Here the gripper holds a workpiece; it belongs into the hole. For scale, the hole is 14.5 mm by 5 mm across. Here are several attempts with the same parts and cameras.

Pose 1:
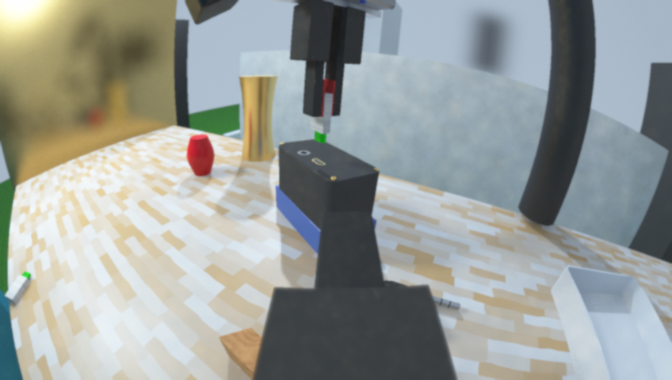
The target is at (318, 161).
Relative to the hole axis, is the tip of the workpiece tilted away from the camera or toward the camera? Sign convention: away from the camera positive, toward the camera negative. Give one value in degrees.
0
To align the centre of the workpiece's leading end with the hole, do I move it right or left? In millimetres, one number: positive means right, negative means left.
0.0
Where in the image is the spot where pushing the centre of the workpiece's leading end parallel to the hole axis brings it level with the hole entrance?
(318, 161)

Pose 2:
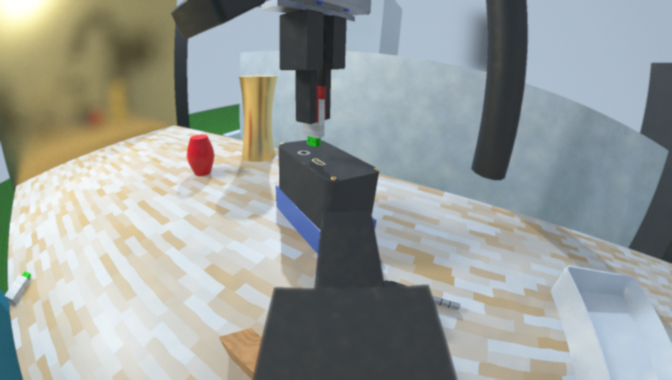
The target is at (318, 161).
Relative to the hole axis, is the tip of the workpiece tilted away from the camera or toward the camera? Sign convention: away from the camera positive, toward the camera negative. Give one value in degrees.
+2
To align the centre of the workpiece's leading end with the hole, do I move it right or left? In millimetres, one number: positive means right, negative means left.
+5.2
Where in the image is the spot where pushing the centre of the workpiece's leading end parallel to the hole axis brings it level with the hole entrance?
(312, 158)

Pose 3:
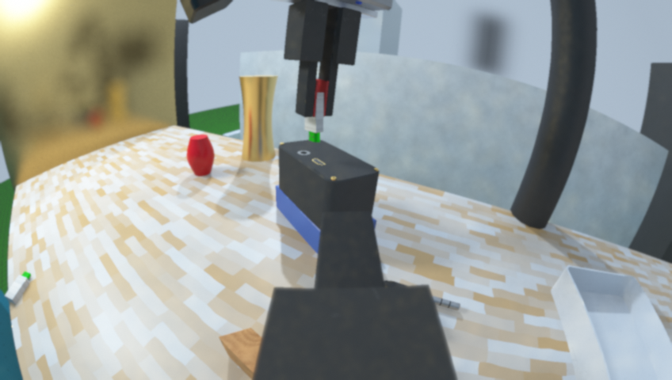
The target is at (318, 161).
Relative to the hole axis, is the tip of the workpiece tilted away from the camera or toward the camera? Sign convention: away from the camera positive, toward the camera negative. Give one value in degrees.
-4
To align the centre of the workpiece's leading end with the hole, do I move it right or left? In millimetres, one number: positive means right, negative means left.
+4.8
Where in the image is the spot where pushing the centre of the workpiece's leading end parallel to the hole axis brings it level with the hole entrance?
(312, 161)

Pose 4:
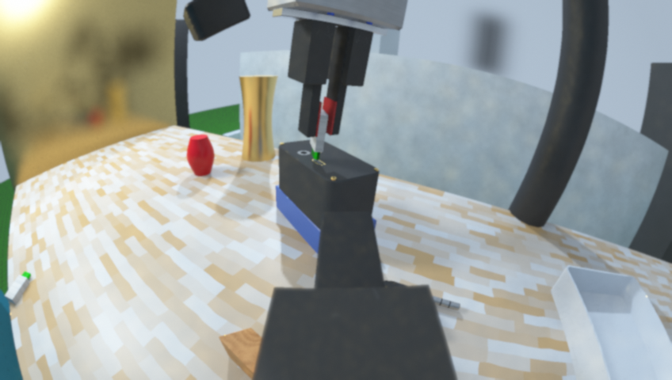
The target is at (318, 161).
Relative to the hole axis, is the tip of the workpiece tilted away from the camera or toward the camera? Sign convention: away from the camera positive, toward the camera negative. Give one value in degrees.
+6
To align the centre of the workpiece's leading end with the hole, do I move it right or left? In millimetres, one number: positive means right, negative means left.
+3.0
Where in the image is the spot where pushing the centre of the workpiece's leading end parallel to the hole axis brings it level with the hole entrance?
(314, 160)

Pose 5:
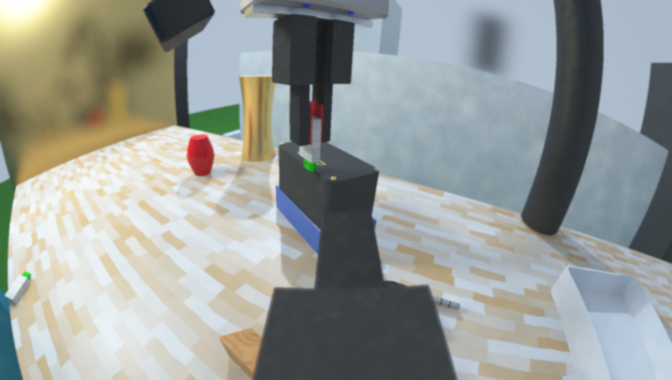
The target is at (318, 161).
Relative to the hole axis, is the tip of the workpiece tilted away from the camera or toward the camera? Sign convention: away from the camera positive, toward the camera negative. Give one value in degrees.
+1
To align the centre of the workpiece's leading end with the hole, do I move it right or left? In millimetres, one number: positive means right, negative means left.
+7.1
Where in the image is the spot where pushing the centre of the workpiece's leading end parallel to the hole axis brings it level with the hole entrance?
(309, 171)

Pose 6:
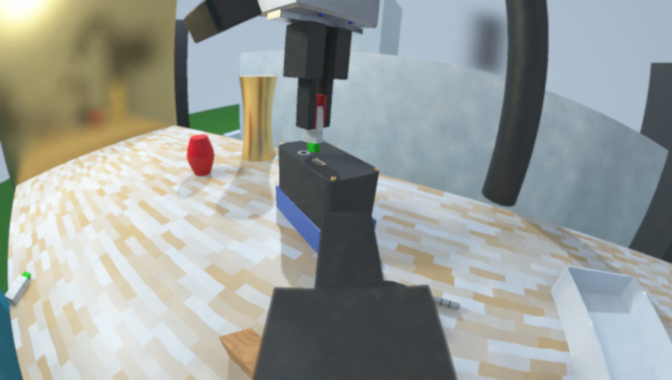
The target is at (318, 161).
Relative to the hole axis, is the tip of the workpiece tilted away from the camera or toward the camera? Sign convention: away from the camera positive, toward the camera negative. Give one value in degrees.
-6
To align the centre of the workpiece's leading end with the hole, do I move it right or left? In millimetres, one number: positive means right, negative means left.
+5.4
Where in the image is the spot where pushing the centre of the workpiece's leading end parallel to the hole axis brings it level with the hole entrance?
(312, 156)
